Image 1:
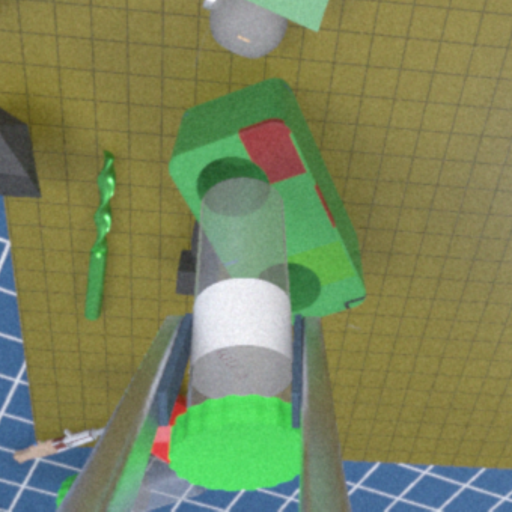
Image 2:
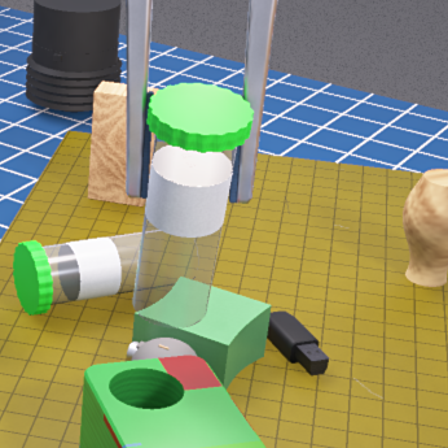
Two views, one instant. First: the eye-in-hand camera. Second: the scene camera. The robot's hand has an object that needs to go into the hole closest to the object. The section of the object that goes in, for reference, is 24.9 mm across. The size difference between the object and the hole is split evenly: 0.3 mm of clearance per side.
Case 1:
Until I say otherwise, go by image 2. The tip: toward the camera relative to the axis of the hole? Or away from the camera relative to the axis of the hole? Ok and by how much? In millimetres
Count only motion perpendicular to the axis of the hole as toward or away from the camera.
11 mm away
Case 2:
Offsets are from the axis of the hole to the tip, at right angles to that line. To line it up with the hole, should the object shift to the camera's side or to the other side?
the camera's side
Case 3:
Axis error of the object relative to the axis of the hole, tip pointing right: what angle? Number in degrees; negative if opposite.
-3
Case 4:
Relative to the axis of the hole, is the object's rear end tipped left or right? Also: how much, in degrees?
3° right
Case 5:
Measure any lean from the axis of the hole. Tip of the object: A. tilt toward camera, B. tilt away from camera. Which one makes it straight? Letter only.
A
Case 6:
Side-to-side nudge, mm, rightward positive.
-5 mm
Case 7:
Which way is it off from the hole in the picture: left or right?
Right
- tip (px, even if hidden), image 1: (242, 205)
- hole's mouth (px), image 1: (233, 187)
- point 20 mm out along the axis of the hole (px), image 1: (229, 223)
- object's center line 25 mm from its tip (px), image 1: (242, 271)
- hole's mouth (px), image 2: (146, 388)
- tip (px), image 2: (169, 306)
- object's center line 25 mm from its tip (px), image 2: (179, 246)
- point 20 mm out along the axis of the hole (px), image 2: (151, 337)
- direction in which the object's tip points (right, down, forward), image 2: [-0.04, 0.79, 0.62]
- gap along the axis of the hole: 26 mm
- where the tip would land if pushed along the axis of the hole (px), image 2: (162, 372)
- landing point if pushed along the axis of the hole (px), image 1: (246, 159)
